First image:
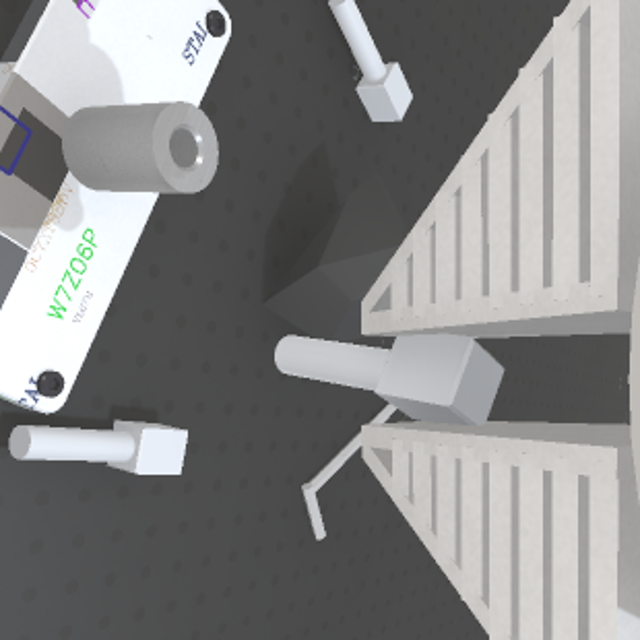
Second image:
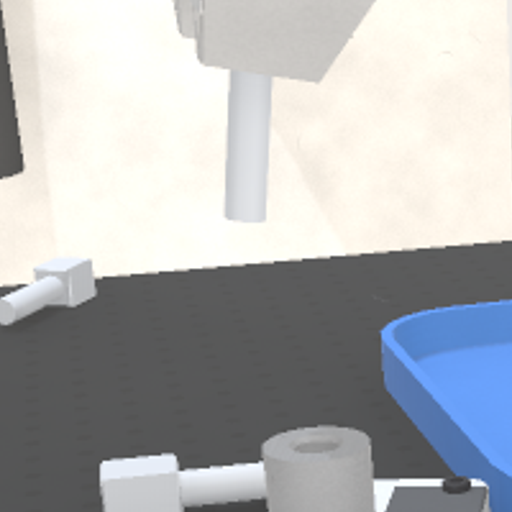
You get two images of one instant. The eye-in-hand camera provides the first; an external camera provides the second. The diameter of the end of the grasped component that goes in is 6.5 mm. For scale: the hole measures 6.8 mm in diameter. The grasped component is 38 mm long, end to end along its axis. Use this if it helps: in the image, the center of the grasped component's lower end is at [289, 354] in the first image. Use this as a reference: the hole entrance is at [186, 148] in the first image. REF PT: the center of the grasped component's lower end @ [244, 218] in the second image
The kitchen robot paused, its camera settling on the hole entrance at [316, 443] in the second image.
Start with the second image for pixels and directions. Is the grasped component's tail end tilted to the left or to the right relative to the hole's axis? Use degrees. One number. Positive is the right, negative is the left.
8
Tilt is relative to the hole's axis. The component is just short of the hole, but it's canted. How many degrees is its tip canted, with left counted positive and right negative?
+8°
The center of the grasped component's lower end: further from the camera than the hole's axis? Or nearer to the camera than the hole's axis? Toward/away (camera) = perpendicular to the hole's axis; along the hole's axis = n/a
further
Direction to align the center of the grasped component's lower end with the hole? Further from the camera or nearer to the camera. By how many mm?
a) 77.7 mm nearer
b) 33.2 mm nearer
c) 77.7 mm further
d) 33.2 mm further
b
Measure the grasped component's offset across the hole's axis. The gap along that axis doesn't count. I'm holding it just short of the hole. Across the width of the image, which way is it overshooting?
To the left.
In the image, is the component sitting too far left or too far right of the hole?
Left
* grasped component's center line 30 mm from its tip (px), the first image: [431, 378]
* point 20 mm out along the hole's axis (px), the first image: [272, 146]
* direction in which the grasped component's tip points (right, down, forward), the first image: [-0.77, -0.15, 0.62]
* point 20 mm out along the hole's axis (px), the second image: [304, 310]
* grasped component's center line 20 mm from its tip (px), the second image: [250, 88]
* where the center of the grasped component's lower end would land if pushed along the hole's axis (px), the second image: [261, 382]
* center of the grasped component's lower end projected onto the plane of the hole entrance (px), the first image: [176, 337]
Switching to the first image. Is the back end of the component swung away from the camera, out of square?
No
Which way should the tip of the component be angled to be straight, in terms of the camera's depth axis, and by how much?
Toward the camera, 8°
